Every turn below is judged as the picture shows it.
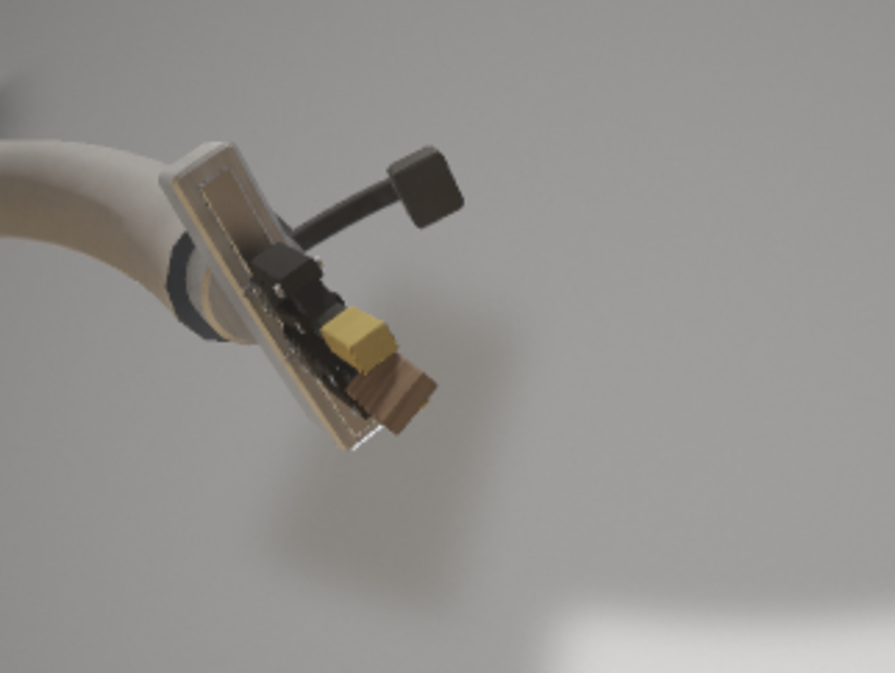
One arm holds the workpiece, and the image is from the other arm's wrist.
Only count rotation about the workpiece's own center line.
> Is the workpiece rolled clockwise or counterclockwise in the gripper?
Counterclockwise

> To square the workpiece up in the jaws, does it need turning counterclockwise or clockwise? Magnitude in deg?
Clockwise, 17 degrees

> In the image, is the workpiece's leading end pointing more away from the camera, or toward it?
Toward
